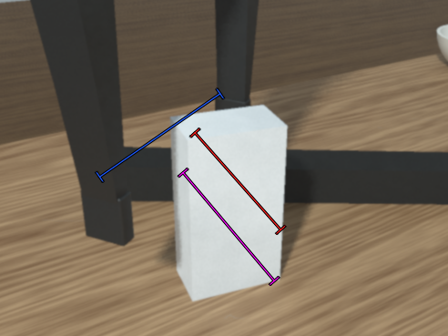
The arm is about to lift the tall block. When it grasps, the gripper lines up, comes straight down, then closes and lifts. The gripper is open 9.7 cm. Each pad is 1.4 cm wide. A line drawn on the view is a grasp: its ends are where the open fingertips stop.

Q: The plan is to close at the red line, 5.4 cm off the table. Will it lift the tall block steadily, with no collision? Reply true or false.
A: true
